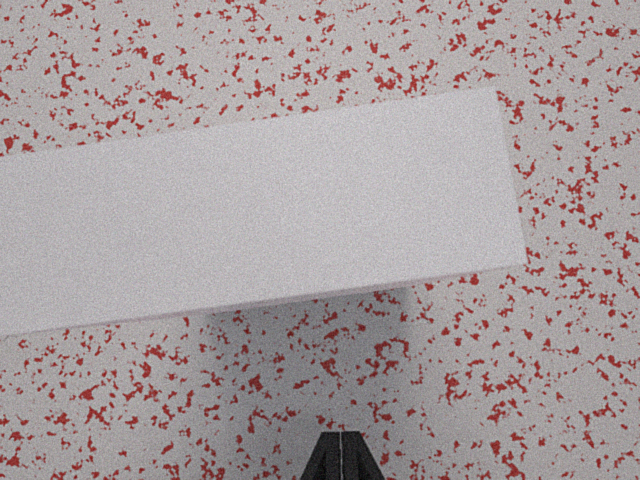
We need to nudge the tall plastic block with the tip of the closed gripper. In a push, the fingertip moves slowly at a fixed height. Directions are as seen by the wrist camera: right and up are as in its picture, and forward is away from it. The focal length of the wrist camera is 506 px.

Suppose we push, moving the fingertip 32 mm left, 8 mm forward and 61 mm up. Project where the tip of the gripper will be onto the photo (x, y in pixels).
(238, 243)

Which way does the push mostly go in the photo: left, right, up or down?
up

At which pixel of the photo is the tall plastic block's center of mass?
(286, 250)

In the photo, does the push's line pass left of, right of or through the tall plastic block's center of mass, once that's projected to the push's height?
Left of it

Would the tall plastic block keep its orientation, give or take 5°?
No

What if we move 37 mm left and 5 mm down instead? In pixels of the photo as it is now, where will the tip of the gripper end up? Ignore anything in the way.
(215, 463)
